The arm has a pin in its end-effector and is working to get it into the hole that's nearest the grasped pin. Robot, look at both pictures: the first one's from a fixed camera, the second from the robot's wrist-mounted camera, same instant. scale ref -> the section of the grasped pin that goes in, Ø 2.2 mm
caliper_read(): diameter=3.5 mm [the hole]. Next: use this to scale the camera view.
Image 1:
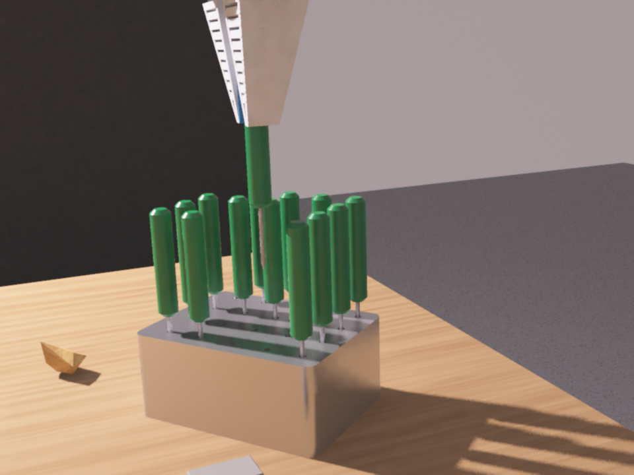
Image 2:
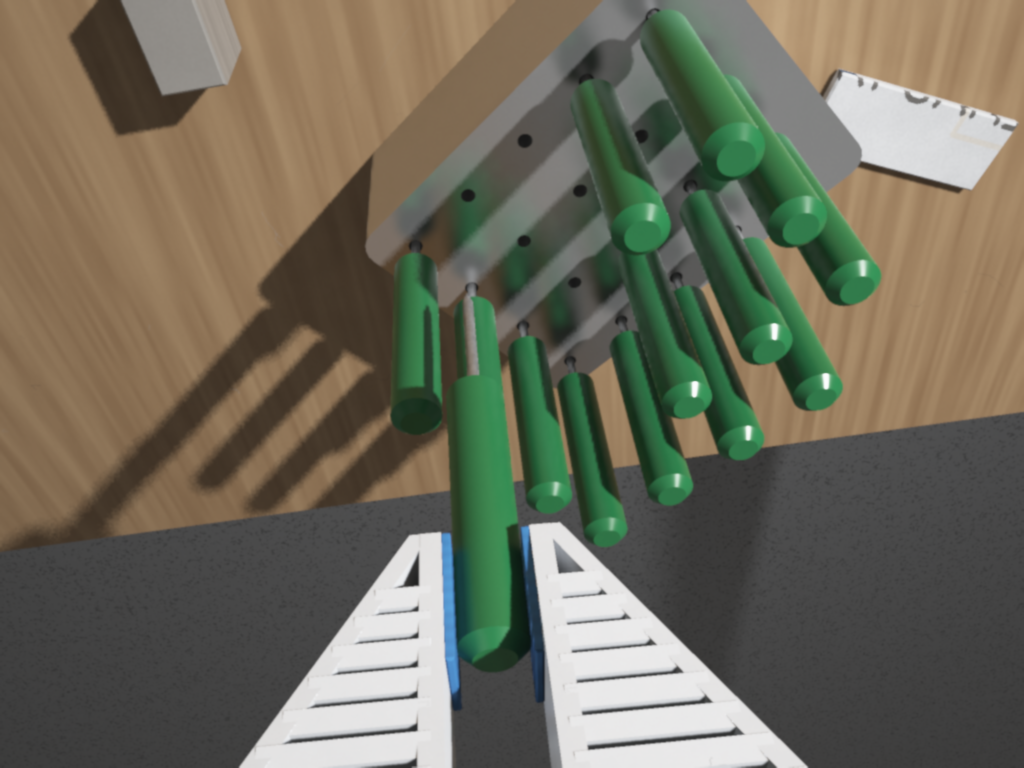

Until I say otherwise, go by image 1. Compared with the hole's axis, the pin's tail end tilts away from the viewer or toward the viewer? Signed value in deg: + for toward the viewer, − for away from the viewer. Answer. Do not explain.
0

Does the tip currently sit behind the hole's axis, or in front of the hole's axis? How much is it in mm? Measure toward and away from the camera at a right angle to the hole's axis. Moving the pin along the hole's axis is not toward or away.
In front, 2 mm

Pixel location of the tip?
(264, 269)

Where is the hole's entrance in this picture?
(267, 349)

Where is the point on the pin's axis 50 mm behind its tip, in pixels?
(258, 159)

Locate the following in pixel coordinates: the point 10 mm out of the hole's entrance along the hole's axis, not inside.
(266, 329)

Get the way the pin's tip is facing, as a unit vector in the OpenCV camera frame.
[0.03, 0.97, 0.24]

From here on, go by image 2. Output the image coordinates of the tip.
(466, 293)

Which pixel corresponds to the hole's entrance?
(468, 195)

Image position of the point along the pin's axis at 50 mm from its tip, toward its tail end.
(481, 476)

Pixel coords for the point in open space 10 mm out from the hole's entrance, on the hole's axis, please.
(470, 217)

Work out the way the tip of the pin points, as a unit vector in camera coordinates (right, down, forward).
[-0.09, -0.67, 0.74]

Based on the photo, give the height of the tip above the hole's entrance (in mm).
39 mm

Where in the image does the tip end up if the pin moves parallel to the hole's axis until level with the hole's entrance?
(459, 196)

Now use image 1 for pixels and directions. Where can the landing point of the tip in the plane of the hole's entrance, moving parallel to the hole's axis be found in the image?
(268, 351)
